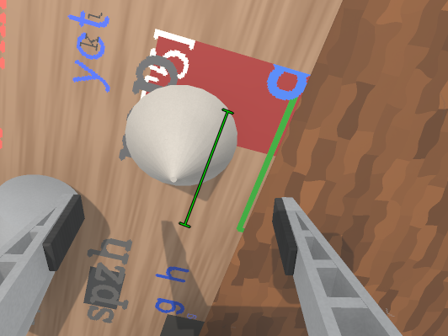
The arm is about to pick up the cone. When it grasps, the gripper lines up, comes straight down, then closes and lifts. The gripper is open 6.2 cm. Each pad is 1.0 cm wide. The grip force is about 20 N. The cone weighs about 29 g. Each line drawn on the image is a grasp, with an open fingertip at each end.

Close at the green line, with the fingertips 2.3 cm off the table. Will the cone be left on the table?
Yes.
